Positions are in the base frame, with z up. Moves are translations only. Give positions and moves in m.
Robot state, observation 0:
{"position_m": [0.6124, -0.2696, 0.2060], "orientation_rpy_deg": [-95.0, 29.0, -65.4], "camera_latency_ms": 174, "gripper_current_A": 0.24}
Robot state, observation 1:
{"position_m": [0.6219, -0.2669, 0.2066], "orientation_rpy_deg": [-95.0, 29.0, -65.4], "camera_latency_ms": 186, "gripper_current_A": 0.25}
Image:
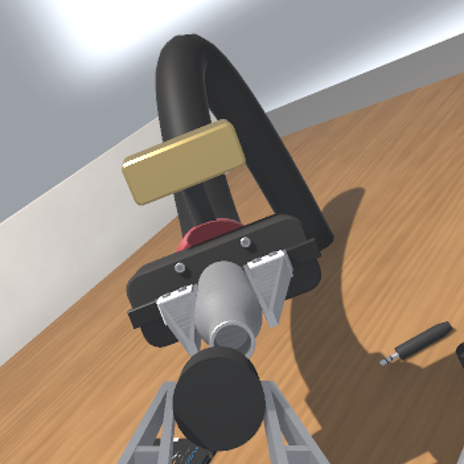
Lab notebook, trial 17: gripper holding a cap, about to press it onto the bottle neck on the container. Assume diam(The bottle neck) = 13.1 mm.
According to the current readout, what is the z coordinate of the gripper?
0.2066 m
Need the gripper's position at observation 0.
[0.6124, -0.2696, 0.2060]
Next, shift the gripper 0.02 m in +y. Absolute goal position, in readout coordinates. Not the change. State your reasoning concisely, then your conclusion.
Now at [0.6219, -0.2669, 0.2066]
Move by [0.0000, 0.0200, 0.0000]
x: 0.6219 + 0.0000 = 0.6219
y: -0.2669 + 0.0200 = -0.2469
z: 0.2066 + 0.0000 = 0.2066
Answer: [0.6219, -0.2469, 0.2066]
